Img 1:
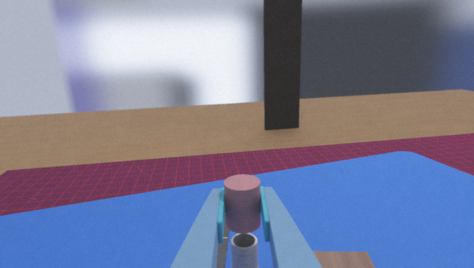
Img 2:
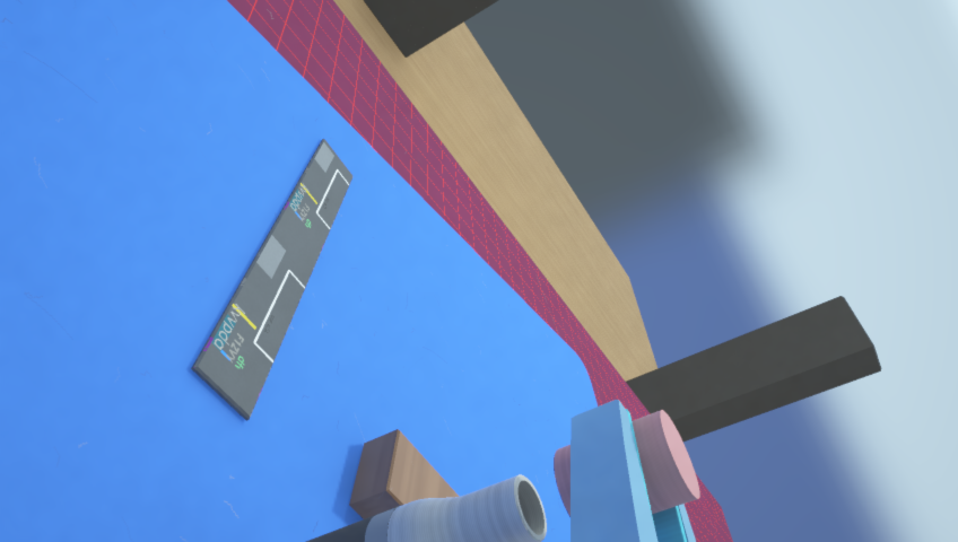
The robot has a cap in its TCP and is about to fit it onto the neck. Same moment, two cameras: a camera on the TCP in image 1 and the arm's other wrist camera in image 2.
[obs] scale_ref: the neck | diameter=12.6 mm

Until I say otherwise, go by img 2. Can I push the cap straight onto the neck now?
Yes. It's lined up and straight, so slide it straight on.
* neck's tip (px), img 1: (244, 240)
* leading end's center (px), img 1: (243, 223)
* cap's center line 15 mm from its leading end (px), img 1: (242, 194)
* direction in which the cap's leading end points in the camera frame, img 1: [0.03, 0.96, 0.29]
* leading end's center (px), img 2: (572, 491)
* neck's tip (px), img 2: (531, 507)
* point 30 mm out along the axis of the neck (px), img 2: (681, 454)
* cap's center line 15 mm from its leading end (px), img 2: (648, 464)
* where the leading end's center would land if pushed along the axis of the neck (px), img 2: (531, 506)
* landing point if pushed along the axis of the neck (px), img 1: (243, 239)

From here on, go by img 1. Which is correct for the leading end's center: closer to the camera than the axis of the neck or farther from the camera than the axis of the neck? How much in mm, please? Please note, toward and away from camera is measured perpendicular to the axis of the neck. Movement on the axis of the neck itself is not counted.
0.2 mm farther
